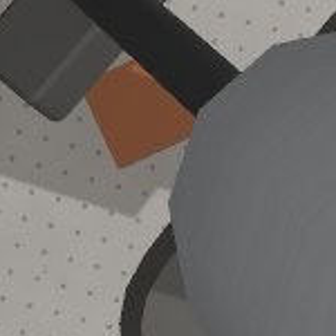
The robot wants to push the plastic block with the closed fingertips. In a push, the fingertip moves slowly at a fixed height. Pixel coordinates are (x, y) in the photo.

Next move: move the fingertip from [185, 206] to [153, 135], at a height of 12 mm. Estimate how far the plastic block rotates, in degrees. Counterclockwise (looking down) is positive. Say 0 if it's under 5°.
0

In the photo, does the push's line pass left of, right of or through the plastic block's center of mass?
Through it

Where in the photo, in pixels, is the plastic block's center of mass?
[142, 108]

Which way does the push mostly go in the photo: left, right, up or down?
up
